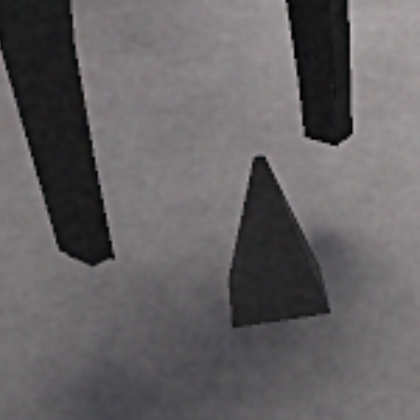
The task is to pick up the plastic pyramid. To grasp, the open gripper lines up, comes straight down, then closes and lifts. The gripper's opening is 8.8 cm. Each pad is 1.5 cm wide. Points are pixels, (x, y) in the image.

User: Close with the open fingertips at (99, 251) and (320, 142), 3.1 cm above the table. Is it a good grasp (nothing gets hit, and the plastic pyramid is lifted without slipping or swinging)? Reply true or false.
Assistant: false
